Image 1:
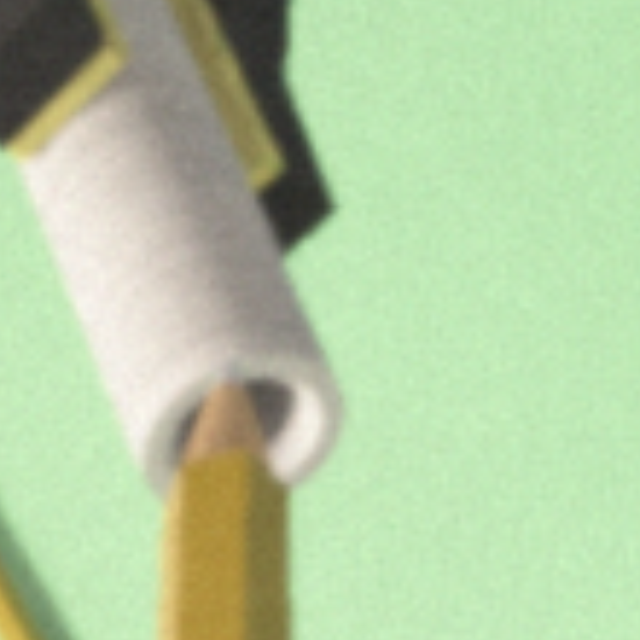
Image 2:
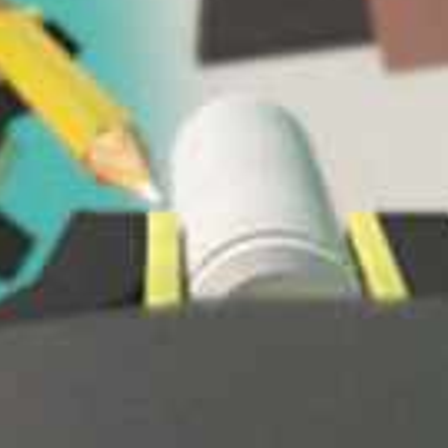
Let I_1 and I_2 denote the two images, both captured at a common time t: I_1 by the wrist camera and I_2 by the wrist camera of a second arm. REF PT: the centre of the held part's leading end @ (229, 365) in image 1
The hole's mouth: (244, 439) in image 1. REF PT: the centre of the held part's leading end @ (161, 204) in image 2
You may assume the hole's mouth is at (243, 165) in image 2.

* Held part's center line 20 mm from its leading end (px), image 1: (225, 577)
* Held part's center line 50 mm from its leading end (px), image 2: (17, 47)
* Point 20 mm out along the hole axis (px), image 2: (233, 111)
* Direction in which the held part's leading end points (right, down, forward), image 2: [0.36, 0.43, -0.83]
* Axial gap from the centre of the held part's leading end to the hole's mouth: 2.2 mm
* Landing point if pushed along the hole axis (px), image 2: (161, 211)
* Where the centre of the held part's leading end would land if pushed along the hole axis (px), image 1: (218, 339)

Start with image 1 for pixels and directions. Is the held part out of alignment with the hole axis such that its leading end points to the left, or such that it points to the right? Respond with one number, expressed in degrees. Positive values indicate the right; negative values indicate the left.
13

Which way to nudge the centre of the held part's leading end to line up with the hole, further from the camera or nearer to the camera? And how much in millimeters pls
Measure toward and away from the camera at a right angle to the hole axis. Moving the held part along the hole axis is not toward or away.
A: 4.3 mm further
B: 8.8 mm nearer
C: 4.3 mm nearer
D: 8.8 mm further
D

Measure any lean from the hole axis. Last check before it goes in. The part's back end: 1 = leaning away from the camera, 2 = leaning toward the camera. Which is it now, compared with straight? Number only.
2

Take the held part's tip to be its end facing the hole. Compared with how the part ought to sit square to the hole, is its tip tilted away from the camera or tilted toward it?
Away from the camera

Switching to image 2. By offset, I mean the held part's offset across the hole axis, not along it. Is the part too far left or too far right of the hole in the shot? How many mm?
Left, 8.0 mm

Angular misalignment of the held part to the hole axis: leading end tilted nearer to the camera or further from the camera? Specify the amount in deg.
Further, 8 degrees

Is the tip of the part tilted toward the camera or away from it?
away
